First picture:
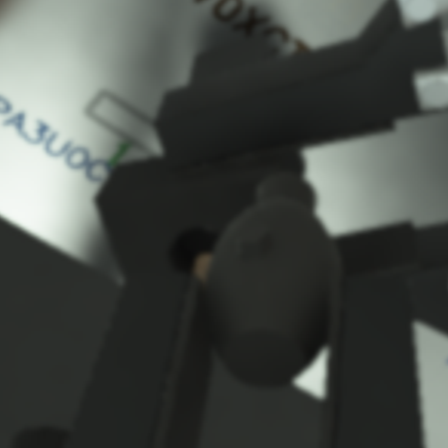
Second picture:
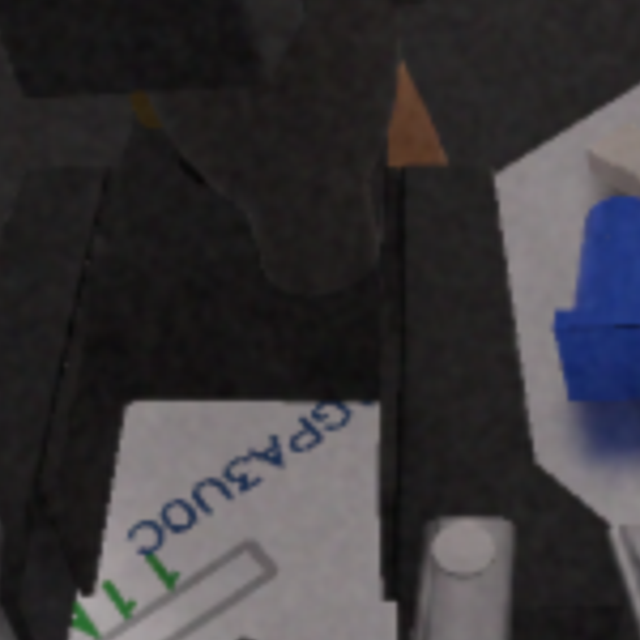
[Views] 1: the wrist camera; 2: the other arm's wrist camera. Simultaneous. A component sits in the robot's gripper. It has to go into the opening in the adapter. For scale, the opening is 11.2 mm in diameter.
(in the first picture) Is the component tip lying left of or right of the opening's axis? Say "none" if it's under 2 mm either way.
right
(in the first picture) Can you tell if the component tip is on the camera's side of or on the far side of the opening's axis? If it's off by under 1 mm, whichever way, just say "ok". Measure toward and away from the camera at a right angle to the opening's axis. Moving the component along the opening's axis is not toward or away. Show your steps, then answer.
The first picture: tip at (287, 196), opening at (200, 257)
The second picture: tip at (322, 258), opening at (235, 151)
Let g be the gap along the axis, d the offset away from the first picture's camera, and s the offset to the right in the first picture
s ≈ 10.7 mm
In the first picture it looks -14.7 mm out along the axis: 0.54 g + 0.84 d - 0.05 s = -14.7
In the second picture it looks -9.8 mm out along the axis: 0.84 g + 0.35 d - 0.42 s = -9.8
Solving: g = 1.0 mm, d = -17.5 mm
Answer: camera's side
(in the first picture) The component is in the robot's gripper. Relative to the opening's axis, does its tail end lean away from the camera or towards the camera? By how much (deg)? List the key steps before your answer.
Tip at (287, 196)
30 mm back along its center line: (269, 319)
If it were straight, that would be at (261, 292)
The difference has a component of 24.4 px away from the camera
At about 5.83 px/mm, that's 24.4 / 5.83 = 4.2 mm
Its tail end leans asin(4.2 / 30) = 8° that way, so its tip points towards the camera
Answer: away, 8°
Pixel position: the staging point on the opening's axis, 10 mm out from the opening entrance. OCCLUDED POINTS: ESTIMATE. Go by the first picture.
(189, 288)
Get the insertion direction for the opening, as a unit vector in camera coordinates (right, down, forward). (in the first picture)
[0.07, -0.61, 0.79]
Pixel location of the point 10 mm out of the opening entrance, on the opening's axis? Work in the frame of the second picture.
(227, 61)
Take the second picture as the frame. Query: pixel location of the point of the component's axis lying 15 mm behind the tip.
(285, 111)
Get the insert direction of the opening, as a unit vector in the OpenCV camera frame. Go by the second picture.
[0.00, 0.77, 0.64]
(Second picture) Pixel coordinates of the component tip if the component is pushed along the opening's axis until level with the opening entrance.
(323, 267)
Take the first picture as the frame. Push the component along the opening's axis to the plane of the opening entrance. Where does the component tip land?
(287, 193)
